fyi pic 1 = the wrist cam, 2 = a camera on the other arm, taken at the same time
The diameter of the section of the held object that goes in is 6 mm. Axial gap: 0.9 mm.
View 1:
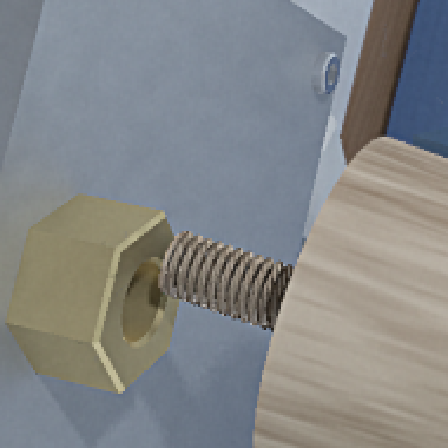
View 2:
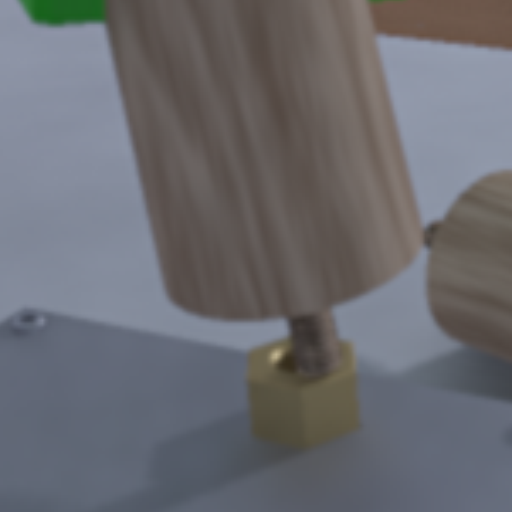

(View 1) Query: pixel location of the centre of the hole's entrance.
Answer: (145,302)
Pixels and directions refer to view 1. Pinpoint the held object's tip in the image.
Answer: (174,262)
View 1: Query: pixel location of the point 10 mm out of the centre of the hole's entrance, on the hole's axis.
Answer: (250,326)
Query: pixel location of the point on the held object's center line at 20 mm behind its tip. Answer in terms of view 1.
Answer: (387,333)
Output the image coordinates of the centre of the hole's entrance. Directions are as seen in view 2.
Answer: (301,358)
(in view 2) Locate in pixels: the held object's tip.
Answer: (320,363)
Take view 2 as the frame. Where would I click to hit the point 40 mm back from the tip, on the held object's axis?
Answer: (247,56)
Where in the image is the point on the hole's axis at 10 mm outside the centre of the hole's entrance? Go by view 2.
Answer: (295,287)
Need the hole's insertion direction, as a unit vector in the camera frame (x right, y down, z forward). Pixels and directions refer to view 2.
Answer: [0.01, 0.90, 0.43]
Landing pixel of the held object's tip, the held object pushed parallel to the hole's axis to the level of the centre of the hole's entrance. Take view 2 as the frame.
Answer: (320,369)
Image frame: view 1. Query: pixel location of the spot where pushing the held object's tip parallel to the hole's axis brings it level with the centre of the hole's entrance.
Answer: (165,260)
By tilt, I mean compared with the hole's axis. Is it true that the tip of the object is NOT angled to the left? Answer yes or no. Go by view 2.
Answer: yes
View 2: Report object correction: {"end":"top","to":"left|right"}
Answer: {"end":"top","to":"right"}
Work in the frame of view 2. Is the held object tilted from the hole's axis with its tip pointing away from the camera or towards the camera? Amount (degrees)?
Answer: away, 2°
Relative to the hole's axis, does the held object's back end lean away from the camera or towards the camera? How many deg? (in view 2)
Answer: towards, 2°
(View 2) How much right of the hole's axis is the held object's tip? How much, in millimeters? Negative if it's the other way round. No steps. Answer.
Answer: +2
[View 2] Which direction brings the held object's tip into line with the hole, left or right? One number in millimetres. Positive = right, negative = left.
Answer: -2
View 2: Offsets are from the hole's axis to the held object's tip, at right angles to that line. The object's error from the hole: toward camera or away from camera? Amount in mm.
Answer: Toward camera, 4 mm.
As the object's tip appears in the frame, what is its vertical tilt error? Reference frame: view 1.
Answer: Tip tilted up
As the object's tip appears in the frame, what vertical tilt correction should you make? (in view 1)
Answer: Tip tilted down
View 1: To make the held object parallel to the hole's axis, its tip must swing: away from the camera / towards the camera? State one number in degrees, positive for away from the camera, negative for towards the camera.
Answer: +6
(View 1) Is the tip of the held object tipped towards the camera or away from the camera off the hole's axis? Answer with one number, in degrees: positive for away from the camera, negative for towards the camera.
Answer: -6
